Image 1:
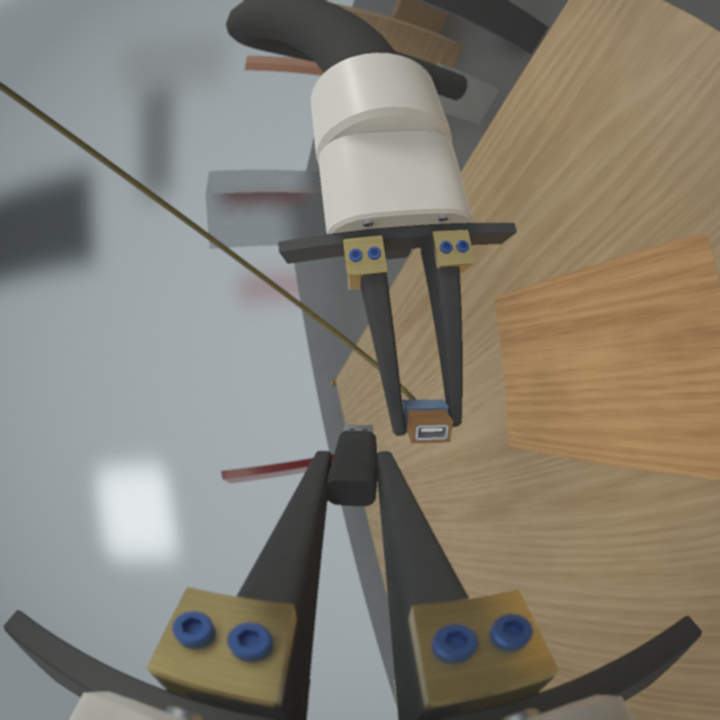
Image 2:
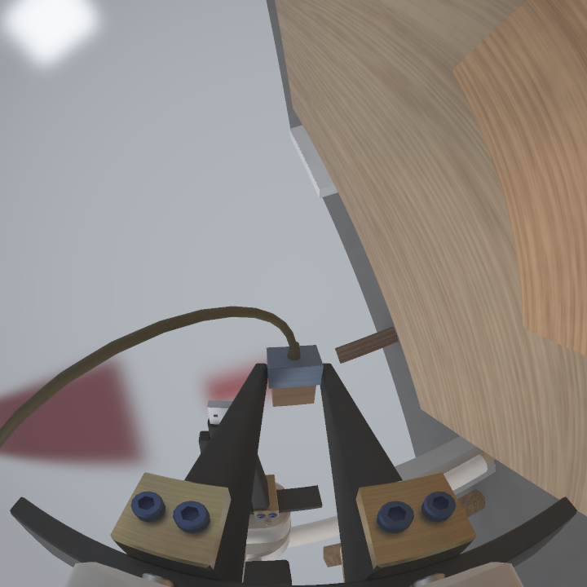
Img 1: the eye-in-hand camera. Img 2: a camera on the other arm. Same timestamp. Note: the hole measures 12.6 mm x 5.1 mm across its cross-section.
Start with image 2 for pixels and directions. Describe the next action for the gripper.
Swing the held part's tail end 3° right and 4° away from the camera, pivoting on its leading end. Shift the held part 32 mm right and 1 mm away from the camera. Then slide it straight in.
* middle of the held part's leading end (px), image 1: (359, 429)
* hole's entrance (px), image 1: (432, 432)
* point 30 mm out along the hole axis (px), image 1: (449, 468)
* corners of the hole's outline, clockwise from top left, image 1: (418, 427), (446, 426), (445, 437), (417, 438)
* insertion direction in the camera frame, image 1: [-0.01, -0.24, 0.97]
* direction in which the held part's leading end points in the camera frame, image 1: [0.04, -0.17, 0.98]
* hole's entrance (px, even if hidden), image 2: (292, 396)
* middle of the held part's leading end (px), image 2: (220, 403)
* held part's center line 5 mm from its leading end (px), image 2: (221, 411)
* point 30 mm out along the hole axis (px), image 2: (290, 433)
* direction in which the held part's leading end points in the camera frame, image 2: [0.08, -0.93, -0.36]
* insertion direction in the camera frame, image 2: [0.03, -0.90, -0.43]
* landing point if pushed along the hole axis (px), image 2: (220, 403)
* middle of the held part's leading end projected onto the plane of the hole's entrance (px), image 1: (359, 428)
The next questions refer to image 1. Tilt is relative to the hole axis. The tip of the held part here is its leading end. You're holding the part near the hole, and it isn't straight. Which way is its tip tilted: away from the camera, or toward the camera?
away
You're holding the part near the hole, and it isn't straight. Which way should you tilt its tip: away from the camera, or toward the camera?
toward
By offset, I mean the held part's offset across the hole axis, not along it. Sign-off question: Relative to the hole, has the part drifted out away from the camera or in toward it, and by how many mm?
In toward the camera, 11 mm
